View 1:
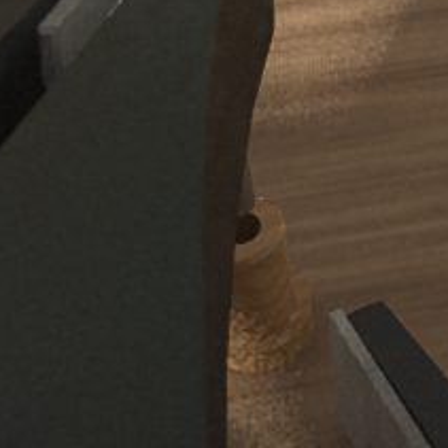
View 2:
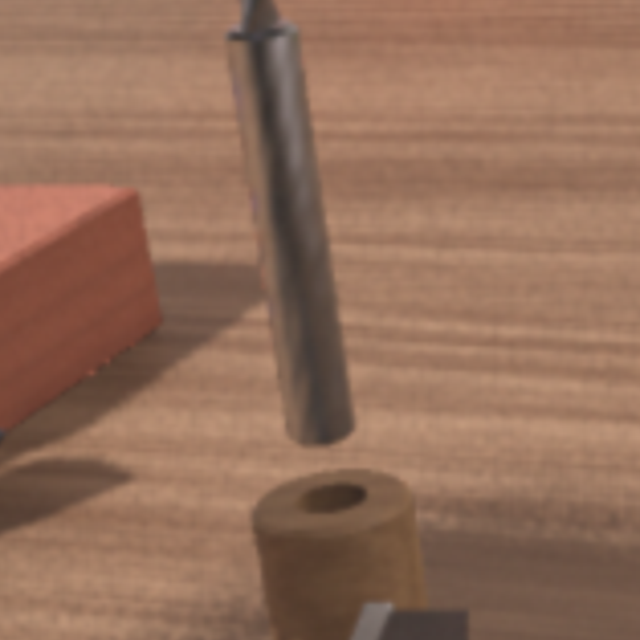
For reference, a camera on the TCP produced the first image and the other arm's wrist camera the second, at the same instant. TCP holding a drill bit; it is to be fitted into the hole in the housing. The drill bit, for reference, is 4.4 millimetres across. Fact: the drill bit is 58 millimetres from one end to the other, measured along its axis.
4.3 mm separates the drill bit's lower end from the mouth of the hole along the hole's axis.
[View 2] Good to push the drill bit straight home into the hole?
Yes. It's lined up and straight, so push it straight in.
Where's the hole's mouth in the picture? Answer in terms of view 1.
[241, 228]
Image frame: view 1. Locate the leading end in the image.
[237, 204]
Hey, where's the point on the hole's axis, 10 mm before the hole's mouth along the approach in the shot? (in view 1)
[231, 174]
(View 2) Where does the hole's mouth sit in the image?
[331, 498]
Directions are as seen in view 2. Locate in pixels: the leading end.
[322, 436]
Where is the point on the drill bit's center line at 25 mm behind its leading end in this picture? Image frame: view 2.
[263, 46]
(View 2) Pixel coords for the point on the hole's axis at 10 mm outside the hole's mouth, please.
[308, 352]
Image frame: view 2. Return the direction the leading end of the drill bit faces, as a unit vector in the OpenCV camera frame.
[0.09, 0.91, 0.40]
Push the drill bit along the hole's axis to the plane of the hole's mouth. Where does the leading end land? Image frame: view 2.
[332, 497]
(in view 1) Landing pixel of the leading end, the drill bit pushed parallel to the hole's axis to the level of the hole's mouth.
[242, 227]
